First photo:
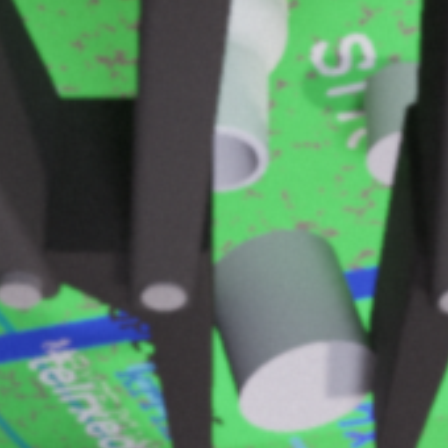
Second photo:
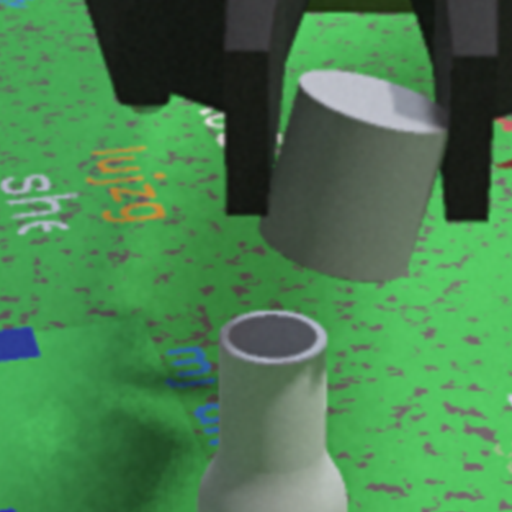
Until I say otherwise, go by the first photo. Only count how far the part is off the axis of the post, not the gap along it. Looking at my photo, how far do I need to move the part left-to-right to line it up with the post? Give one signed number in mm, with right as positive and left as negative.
-7 mm
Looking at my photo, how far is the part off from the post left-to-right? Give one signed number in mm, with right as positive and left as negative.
+7 mm
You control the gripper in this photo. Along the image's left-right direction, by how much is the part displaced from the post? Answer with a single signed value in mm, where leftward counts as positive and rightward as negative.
-7 mm
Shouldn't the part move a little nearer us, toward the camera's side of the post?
Yes
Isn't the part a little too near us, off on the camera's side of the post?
No
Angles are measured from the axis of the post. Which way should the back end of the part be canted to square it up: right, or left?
It should be canted left.
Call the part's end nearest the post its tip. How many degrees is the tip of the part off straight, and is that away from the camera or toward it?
5°, away from the camera
